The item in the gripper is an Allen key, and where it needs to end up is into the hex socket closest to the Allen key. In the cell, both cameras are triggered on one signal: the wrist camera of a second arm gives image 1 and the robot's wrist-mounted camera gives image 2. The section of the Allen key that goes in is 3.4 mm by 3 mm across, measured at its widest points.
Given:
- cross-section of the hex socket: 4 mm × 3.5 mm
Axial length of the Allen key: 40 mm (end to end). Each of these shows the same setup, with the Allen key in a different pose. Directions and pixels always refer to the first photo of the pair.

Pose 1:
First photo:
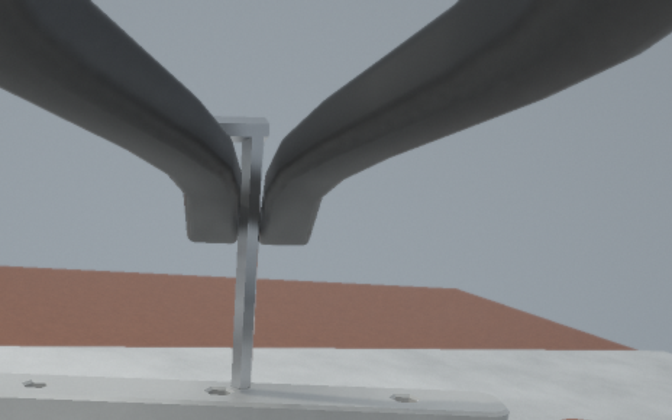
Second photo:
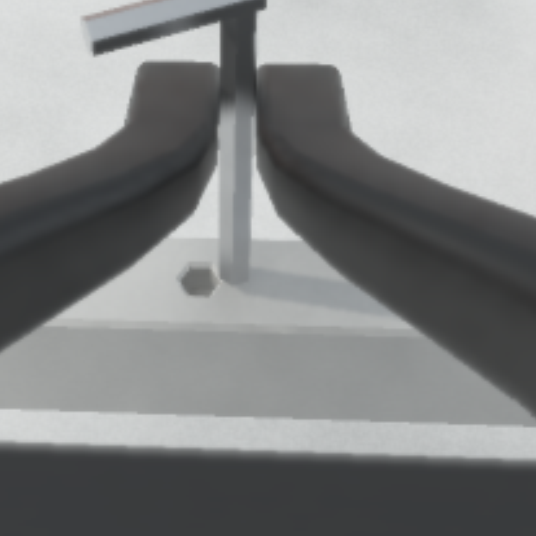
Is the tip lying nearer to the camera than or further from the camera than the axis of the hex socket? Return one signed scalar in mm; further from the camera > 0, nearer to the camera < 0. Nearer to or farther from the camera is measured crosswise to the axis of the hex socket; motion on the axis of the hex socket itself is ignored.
0.3
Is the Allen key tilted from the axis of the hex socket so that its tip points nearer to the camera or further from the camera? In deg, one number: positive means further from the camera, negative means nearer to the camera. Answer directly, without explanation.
0
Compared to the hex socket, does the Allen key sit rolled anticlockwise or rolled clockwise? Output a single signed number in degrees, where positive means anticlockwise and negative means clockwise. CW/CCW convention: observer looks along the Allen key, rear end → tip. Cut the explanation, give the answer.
23
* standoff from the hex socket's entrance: 0.8 mm

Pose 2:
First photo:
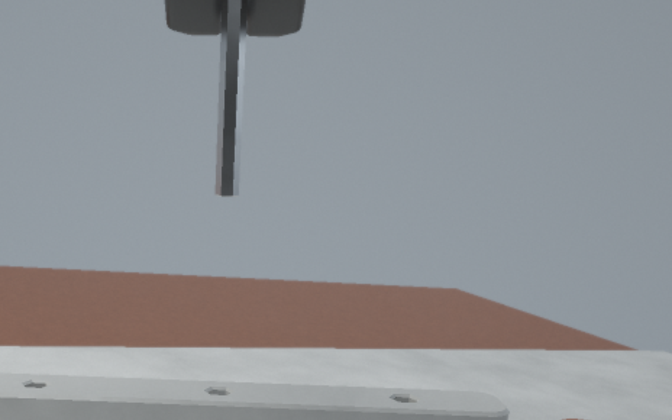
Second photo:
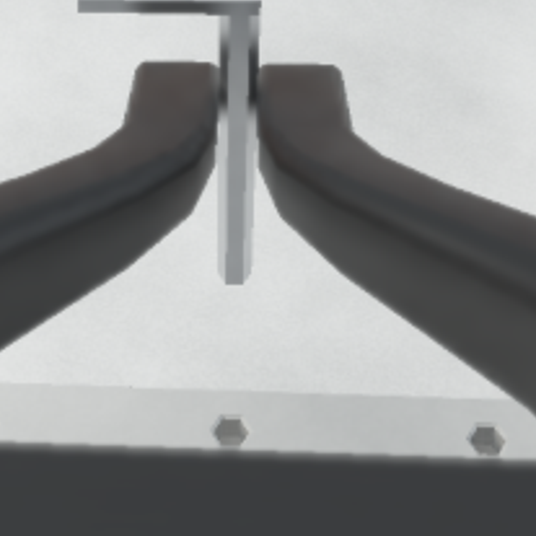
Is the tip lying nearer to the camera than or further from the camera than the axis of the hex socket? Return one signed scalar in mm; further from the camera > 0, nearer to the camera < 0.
0.0
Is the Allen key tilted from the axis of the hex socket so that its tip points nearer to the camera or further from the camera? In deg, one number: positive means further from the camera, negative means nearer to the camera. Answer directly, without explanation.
0
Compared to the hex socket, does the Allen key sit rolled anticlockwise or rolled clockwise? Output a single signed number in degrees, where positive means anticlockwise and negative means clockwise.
0
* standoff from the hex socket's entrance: 29.5 mm
